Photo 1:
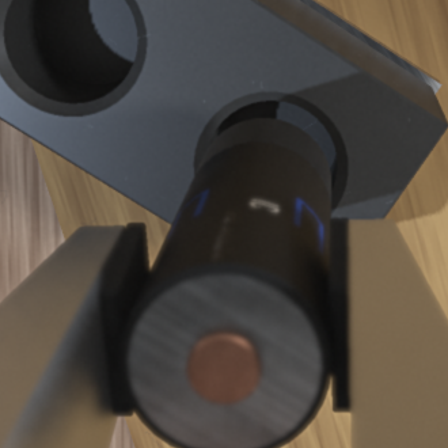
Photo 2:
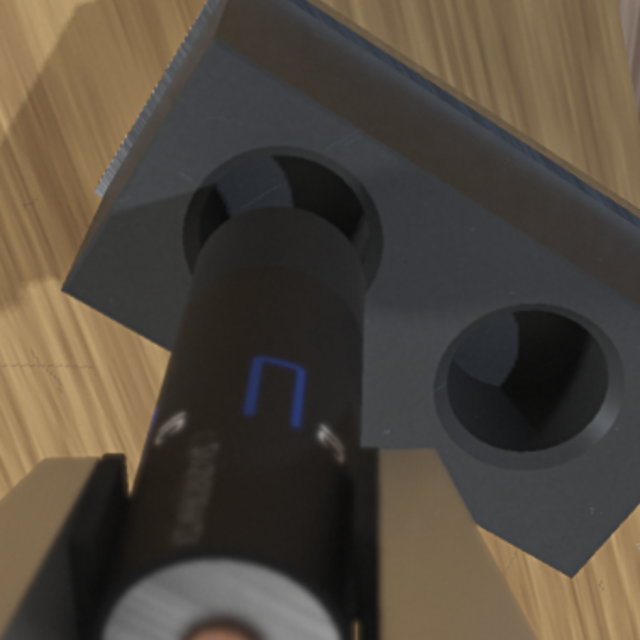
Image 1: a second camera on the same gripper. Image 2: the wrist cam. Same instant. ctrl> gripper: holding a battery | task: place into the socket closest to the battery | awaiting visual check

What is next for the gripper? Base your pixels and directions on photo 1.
Move the battery 0.6 mm toward the bottom of the picture. Then slide it straight in.
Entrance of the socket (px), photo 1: [271, 167]
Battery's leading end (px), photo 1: [265, 182]
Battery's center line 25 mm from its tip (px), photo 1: [254, 229]
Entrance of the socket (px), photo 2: [282, 242]
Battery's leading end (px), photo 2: [279, 285]
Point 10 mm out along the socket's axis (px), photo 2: [278, 274]
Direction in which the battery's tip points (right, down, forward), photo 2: [0.03, -0.48, 0.88]
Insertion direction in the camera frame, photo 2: [0.02, -0.48, 0.88]
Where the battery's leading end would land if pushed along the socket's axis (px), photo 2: [284, 246]
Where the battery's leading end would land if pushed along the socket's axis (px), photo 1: [269, 164]
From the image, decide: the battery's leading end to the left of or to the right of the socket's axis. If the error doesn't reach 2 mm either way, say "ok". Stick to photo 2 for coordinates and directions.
ok
